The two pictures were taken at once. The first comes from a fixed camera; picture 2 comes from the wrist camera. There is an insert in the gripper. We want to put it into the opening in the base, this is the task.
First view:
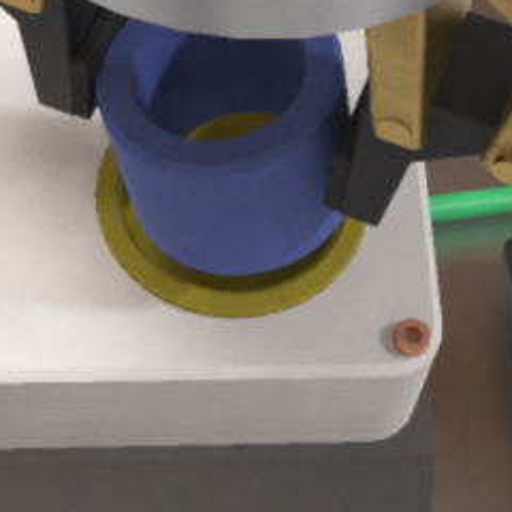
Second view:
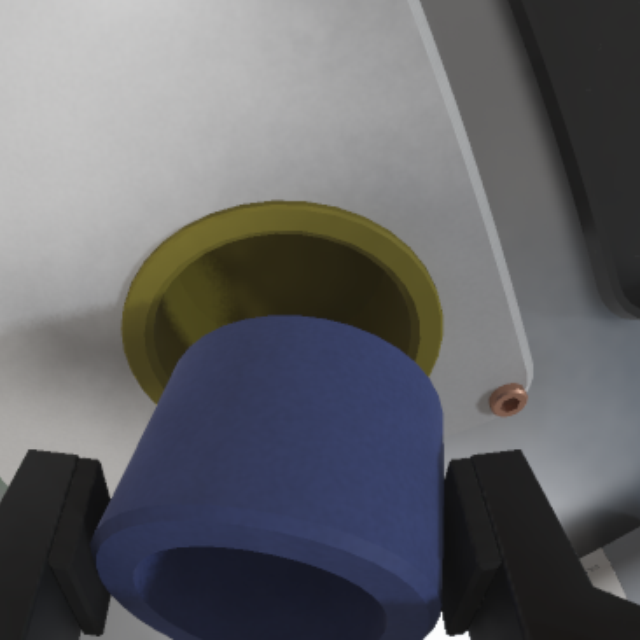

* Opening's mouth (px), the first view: [233, 190]
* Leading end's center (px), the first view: [243, 177]
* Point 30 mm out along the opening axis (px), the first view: [243, 85]
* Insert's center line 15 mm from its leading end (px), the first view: [230, 119]
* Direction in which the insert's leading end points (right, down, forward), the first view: [0.10, 0.56, 0.83]
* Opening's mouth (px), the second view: [282, 349]
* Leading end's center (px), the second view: [303, 422]
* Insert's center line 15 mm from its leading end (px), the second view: [280, 517]
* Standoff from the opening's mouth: 11 mm
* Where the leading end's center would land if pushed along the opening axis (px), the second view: [300, 367]
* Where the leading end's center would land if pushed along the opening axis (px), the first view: [240, 211]
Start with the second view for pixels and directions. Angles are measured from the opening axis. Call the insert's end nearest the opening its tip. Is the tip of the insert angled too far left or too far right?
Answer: Too far right
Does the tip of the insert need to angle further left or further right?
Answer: Further left
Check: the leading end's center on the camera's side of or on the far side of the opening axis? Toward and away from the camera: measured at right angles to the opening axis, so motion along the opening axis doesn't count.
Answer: Far side
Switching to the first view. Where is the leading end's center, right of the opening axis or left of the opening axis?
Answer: Right
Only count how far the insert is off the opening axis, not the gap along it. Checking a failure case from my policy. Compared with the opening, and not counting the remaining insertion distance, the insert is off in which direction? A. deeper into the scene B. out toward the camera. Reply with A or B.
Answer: B
